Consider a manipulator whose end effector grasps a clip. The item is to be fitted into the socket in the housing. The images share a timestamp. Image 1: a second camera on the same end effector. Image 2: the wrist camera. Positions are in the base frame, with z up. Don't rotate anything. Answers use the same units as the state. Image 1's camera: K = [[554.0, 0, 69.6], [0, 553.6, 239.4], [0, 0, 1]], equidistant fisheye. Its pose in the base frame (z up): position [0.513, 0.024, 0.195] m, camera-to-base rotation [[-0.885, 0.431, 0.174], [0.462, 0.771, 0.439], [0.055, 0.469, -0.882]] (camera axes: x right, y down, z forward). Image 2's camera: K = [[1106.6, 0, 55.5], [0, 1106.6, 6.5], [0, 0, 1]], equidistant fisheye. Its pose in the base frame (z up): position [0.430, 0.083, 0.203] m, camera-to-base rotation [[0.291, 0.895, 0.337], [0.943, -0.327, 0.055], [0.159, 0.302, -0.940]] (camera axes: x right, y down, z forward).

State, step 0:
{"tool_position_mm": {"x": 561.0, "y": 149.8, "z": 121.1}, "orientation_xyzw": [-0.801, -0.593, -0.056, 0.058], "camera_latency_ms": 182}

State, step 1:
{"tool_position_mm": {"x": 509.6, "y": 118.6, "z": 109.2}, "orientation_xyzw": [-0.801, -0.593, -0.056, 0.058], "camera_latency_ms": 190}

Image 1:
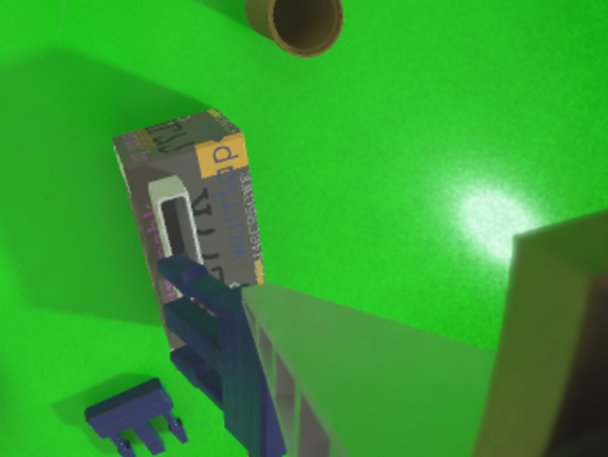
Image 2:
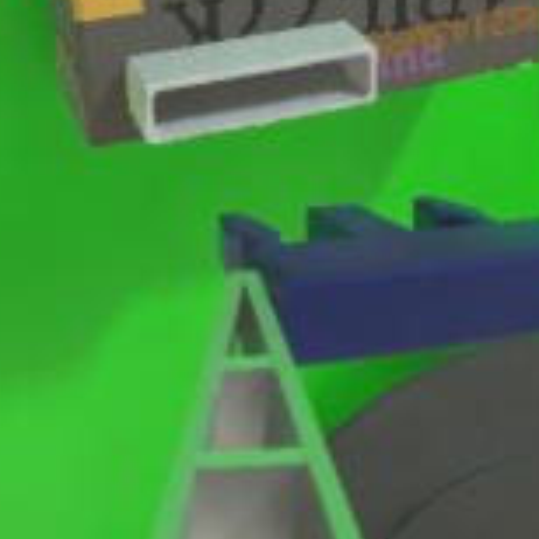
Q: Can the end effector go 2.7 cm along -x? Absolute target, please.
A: {"x": 482.6, "y": 118.6, "z": 109.2}
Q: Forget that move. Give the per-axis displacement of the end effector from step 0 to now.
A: {"x": -51.4, "y": -31.2, "z": -11.9}
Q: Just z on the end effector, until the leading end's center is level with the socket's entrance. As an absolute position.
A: {"x": 509.6, "y": 118.6, "z": 80.3}
